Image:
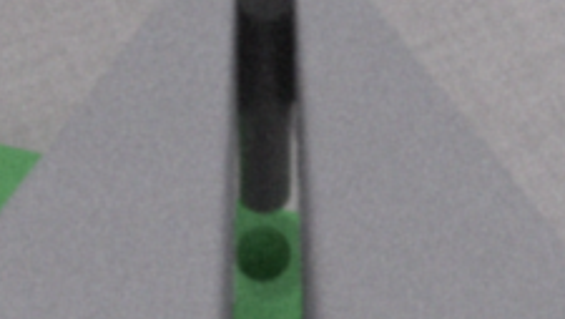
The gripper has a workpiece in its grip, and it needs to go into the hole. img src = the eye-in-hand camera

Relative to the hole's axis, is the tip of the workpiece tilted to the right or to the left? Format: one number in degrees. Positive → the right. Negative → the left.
-0.7
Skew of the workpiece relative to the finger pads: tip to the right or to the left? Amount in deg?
0.6 degrees left
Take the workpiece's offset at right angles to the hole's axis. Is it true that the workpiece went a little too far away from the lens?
Yes
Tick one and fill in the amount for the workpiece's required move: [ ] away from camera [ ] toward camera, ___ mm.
Toward camera, 2.7 mm
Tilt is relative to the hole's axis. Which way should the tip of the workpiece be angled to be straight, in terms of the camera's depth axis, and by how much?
Away from the camera, 11.1°
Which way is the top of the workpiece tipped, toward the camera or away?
away
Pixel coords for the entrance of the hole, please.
(262, 253)
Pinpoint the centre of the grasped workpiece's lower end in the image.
(264, 192)
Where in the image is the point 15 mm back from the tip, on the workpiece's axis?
(264, 101)
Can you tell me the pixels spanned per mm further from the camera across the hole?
8.8
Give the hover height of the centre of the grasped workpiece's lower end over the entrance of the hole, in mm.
9.7
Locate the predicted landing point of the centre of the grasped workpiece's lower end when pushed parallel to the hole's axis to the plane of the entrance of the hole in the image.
(264, 230)
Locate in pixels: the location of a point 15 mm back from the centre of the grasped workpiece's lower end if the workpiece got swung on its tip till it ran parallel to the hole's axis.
(263, 126)
